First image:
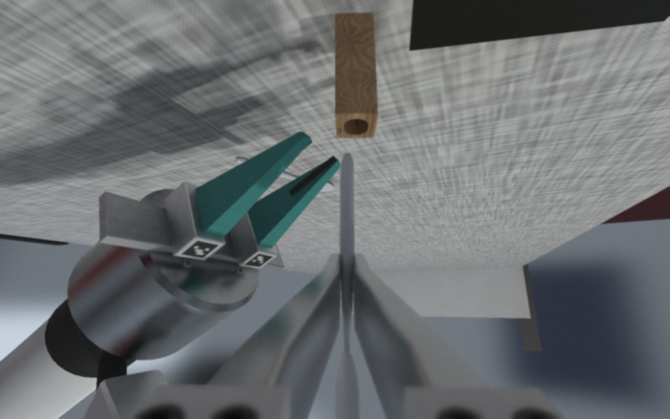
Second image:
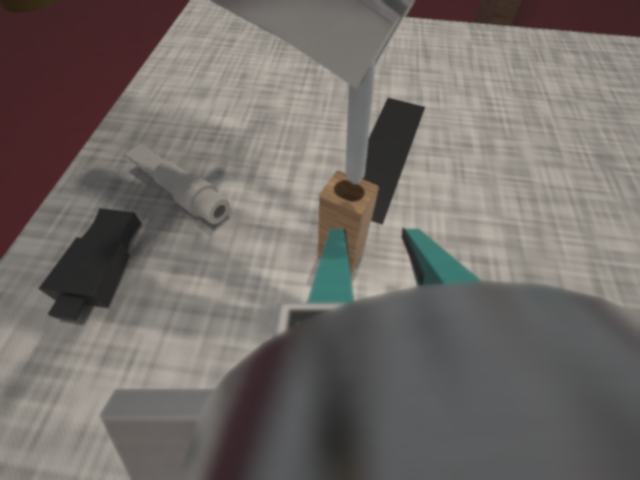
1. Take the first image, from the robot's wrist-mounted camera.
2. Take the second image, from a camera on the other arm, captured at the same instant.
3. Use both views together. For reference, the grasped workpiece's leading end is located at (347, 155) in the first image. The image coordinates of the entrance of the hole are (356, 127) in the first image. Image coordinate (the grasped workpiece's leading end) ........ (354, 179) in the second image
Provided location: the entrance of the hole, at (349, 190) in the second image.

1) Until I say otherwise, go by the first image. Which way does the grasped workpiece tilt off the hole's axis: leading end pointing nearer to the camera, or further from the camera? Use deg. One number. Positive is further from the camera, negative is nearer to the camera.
3
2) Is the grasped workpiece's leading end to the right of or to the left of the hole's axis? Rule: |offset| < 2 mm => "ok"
left
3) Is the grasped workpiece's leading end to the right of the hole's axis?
no
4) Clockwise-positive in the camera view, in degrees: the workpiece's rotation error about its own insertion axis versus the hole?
16°
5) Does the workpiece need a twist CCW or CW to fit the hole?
It needs a 16° twist CCW.
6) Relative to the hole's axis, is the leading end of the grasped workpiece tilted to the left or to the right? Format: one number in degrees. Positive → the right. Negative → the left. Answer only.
1
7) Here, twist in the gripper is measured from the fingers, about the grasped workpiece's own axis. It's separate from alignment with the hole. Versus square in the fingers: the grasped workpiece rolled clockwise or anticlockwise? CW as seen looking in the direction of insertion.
clockwise
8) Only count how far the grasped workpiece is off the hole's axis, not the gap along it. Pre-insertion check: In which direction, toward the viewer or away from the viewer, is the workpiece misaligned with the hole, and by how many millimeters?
Away from the viewer, 2.9 mm
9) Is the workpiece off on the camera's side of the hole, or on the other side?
the other side
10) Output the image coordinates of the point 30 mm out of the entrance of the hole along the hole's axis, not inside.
(357, 192)
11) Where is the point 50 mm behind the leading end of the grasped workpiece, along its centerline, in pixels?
(347, 271)
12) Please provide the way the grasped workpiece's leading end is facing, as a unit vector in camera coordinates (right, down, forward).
[0.01, -0.95, 0.30]
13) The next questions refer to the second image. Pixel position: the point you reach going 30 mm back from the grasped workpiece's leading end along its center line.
(358, 114)
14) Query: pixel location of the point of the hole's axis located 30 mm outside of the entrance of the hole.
(356, 134)
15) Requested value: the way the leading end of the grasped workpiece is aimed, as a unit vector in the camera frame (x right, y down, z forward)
[0.03, 0.56, 0.83]
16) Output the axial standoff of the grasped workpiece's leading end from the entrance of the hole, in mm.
12.0 mm
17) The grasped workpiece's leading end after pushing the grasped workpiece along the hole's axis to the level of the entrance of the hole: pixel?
(351, 199)
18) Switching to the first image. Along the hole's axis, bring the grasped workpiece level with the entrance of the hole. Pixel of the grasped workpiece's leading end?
(346, 130)
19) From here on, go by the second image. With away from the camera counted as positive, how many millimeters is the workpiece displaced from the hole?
-4.8 mm
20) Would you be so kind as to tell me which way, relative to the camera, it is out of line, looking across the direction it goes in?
Toward the camera
